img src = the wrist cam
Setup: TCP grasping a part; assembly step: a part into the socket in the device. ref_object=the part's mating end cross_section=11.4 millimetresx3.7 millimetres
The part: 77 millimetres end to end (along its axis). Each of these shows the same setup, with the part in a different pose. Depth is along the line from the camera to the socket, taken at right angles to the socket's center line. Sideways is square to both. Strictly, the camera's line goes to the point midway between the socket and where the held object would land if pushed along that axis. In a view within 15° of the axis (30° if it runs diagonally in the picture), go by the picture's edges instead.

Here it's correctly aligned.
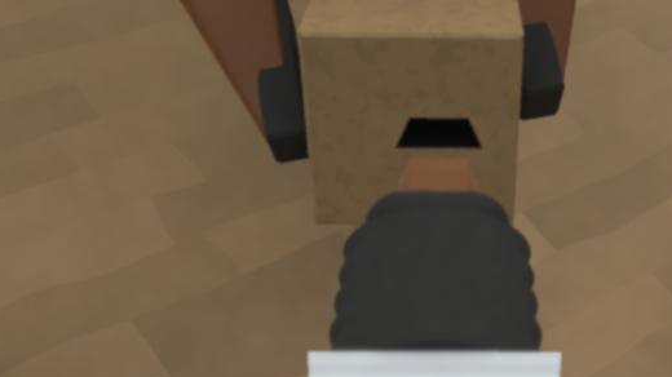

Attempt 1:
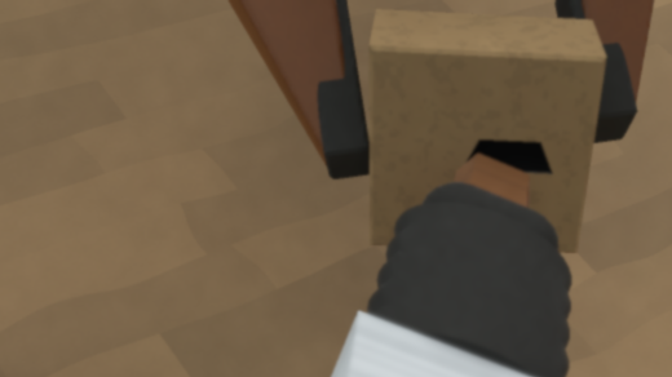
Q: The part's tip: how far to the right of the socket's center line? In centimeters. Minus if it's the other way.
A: -0.17

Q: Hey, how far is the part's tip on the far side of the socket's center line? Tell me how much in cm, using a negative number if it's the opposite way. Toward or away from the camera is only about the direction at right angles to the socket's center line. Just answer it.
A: 0.05

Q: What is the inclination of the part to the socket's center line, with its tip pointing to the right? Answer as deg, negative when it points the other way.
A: 7.1

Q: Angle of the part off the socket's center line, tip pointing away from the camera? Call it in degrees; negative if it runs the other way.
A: 1.4

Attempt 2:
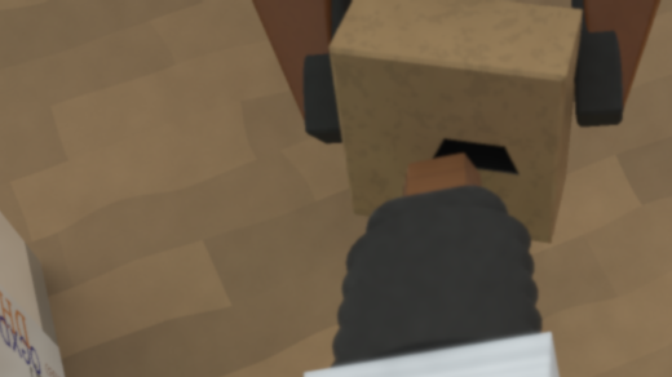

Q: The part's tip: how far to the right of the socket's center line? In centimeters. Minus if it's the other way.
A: -0.42

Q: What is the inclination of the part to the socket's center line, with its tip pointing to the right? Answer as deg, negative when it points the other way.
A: -8.6

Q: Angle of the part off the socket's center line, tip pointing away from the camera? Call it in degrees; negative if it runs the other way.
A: 18.1

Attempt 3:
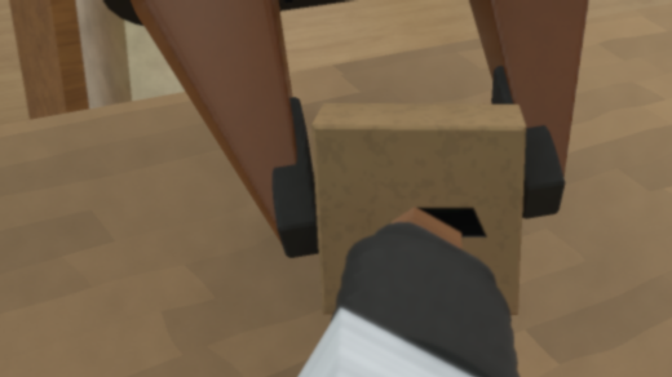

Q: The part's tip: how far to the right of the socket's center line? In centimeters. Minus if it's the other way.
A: -0.21

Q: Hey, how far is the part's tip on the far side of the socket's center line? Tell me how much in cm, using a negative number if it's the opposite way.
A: -0.22

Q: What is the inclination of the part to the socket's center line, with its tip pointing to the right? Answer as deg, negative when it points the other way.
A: -0.3

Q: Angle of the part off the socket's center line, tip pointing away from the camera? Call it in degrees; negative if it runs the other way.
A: -1.5

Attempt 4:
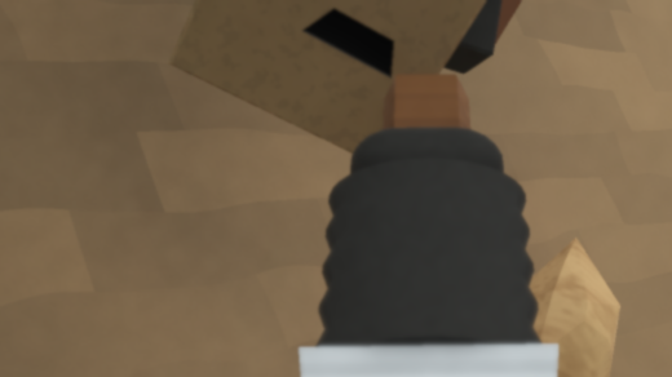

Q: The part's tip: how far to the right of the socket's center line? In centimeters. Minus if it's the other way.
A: 0.97

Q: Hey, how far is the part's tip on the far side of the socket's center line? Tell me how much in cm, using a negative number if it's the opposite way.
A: 0.30

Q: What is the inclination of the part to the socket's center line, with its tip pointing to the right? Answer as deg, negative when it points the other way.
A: -1.4

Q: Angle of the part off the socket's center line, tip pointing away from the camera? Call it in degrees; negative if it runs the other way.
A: -6.8

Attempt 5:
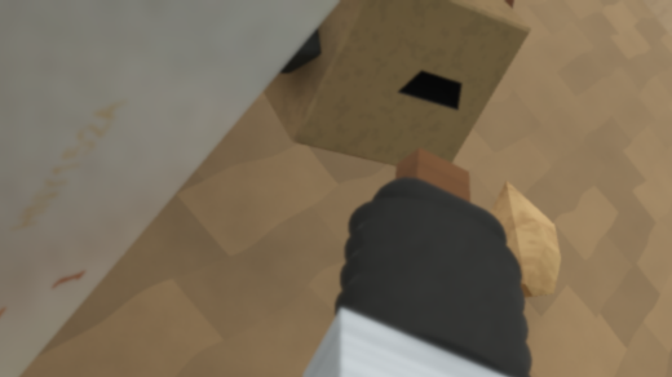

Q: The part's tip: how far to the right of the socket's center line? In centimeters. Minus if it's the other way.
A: -0.70

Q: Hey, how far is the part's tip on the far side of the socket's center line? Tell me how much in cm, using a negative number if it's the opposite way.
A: -1.29

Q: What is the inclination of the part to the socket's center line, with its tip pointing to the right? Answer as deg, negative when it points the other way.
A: 14.9

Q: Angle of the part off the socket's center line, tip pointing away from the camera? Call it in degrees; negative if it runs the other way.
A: 23.8

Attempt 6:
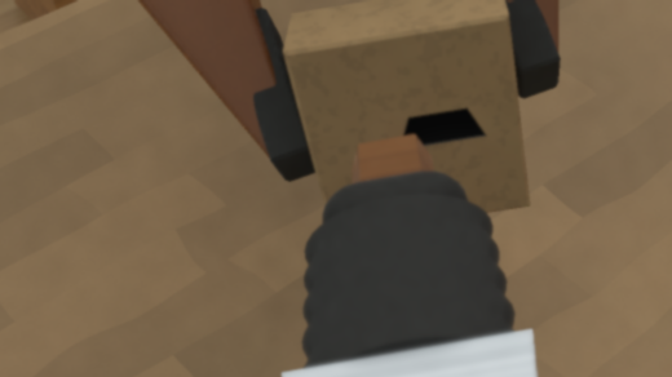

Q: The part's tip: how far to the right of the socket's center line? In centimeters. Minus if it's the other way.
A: -0.76

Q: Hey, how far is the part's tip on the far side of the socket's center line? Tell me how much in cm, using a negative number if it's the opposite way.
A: -0.22

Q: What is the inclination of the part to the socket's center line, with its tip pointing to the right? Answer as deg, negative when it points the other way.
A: -3.0

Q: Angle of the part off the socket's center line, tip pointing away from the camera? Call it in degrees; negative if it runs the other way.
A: -1.7

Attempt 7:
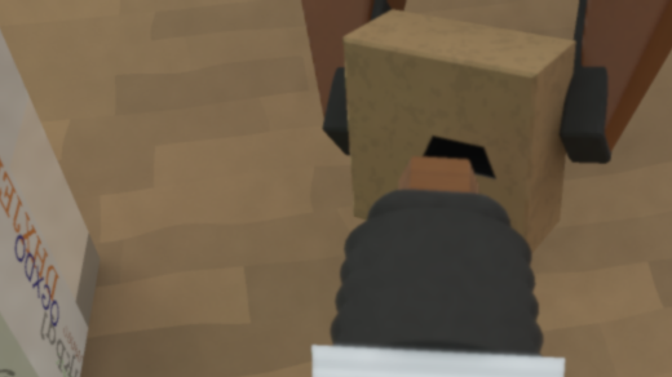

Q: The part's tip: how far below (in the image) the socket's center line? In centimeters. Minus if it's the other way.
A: -0.03

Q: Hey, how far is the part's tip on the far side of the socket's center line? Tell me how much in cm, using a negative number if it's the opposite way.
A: -0.52

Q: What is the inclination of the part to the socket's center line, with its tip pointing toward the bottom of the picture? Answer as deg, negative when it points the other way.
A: -19.7

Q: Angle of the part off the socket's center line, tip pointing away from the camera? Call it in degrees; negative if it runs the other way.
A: 18.6
